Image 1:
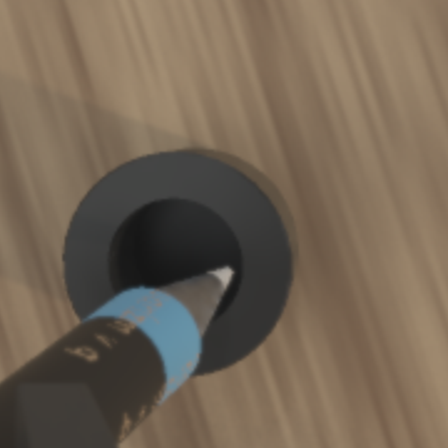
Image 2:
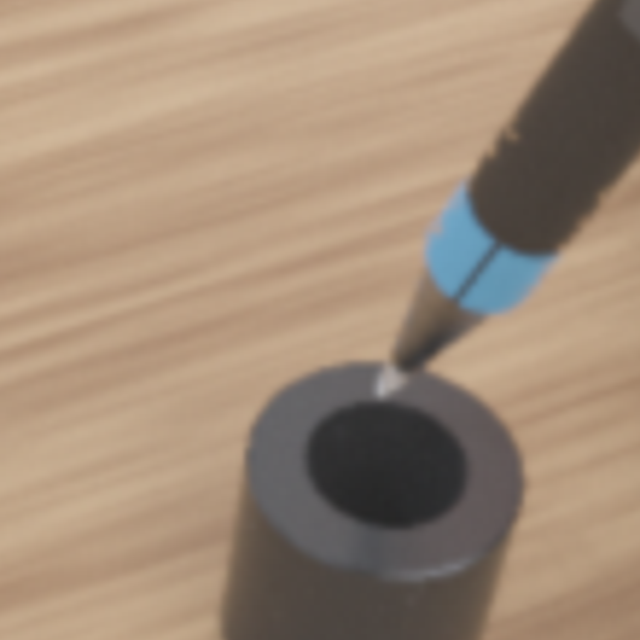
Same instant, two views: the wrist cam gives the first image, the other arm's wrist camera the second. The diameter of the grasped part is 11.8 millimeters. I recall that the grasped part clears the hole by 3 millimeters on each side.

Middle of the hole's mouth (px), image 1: [174, 265]
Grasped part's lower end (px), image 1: [227, 272]
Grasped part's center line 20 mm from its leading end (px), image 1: [173, 318]
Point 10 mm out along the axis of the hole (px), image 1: [165, 272]
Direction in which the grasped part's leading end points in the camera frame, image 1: [0.52, -0.20, 0.83]
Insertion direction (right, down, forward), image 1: [0.31, -0.03, 0.95]
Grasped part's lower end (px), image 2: [380, 391]
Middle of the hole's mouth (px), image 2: [386, 463]
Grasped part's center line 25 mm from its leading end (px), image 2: [470, 274]
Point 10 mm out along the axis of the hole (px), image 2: [400, 401]
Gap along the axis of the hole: 0.0034 m
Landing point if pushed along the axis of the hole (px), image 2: [376, 412]
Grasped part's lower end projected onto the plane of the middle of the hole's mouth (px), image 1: [229, 269]
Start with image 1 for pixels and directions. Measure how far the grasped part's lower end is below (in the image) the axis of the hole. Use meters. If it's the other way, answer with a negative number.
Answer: 0.0004
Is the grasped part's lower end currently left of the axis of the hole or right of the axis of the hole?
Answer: Right
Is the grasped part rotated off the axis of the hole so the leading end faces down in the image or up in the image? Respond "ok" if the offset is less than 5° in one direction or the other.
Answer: Up
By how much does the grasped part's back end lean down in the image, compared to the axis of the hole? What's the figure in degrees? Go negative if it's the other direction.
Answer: 10
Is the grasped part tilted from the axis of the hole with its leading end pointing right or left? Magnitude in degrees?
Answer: 14° right
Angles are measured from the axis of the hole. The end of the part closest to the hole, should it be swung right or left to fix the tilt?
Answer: It should be swung left.
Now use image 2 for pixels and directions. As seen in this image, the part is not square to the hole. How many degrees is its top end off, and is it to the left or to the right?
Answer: 15 degrees, to the right
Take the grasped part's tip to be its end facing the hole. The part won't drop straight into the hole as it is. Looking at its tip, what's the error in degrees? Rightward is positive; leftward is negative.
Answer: -15°
